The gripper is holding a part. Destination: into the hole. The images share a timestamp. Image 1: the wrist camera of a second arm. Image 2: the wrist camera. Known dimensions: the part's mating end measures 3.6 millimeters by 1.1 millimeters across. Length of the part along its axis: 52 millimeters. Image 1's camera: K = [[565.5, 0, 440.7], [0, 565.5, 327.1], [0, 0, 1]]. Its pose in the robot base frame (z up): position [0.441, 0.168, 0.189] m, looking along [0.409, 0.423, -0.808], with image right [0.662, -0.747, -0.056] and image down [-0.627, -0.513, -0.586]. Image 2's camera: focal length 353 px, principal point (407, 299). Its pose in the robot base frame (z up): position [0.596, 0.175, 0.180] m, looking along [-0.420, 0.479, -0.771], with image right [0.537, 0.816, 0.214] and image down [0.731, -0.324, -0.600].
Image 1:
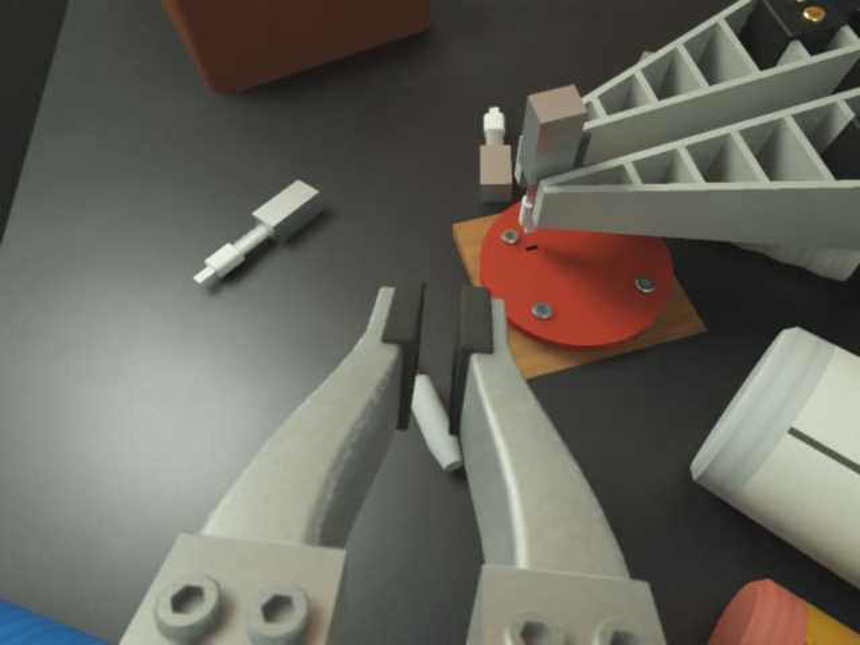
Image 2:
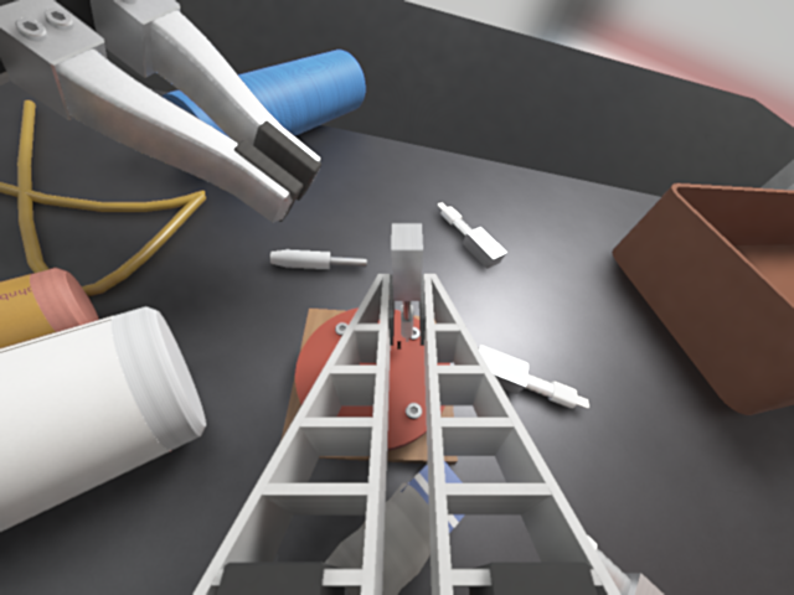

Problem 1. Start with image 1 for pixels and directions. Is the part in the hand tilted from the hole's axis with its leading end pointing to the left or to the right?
Left
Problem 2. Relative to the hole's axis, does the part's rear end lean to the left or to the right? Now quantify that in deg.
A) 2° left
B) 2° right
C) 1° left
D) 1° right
B
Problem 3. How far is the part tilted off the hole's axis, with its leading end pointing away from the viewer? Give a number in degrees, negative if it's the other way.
7
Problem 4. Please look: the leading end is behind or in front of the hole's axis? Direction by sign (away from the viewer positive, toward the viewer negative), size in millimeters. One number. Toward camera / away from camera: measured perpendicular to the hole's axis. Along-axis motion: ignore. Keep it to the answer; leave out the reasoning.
2.2
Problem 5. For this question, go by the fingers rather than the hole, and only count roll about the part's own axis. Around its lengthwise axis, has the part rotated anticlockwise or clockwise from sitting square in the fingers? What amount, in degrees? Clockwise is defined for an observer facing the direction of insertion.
Hard to tell from this view: somewhere between 15° clockwise and 18° anticlockwise. I'd look again from closer, or from another side.
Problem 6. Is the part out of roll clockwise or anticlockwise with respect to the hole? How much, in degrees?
Unclear from this view: somewhere between 19° clockwise and 15° anticlockwise. I'd look again from closer, or from another side.
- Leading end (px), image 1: (530, 231)
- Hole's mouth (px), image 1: (532, 248)
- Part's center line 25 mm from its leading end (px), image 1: (541, 179)
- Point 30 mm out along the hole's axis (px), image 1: (544, 177)
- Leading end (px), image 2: (406, 338)
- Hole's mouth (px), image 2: (399, 345)
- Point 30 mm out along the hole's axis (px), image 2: (407, 299)
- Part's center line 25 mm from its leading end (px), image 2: (406, 297)
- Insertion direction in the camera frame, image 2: [-0.12, 0.61, 0.78]
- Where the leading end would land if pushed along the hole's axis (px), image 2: (405, 345)
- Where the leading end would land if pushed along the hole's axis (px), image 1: (528, 242)
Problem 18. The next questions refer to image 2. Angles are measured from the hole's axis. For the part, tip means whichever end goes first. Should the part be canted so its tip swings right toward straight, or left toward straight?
Left
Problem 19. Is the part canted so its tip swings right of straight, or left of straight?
Right
